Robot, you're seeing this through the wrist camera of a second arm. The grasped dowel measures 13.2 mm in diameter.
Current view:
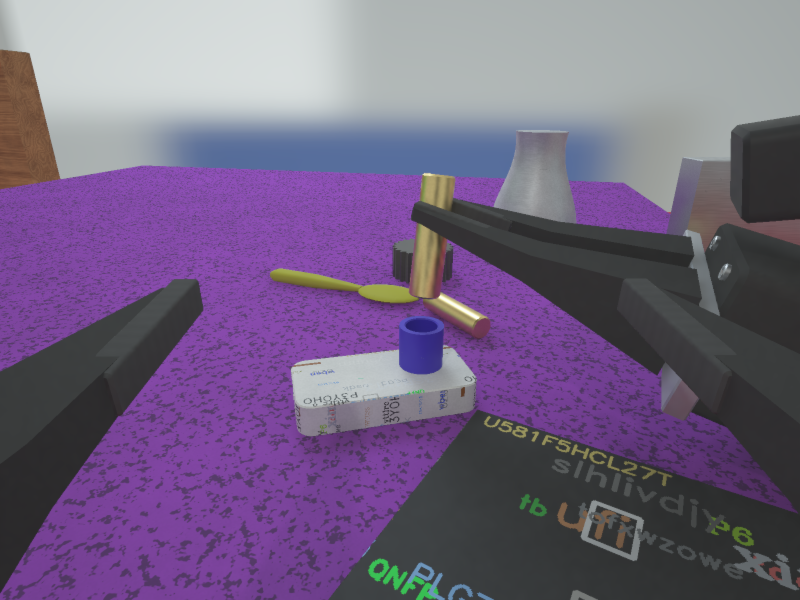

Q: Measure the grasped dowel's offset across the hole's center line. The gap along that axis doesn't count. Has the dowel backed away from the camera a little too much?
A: Yes
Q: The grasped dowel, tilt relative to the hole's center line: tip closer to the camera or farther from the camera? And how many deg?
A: 8° closer
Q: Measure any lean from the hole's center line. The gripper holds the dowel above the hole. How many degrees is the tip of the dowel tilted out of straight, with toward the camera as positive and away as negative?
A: +8°
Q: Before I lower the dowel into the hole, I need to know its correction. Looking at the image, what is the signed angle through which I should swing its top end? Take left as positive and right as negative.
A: 5°
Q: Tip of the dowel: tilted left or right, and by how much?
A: Left by 5°
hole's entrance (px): (421, 325)
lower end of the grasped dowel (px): (424, 295)
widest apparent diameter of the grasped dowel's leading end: 28 px
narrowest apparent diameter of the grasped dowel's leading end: 6 px
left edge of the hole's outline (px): (405, 324)
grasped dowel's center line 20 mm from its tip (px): (430, 247)
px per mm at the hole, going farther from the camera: 1.0
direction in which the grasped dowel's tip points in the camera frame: [-0.11, 0.96, 0.24]
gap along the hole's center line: 12.6 mm
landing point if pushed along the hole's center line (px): (423, 323)
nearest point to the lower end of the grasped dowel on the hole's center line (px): (422, 297)
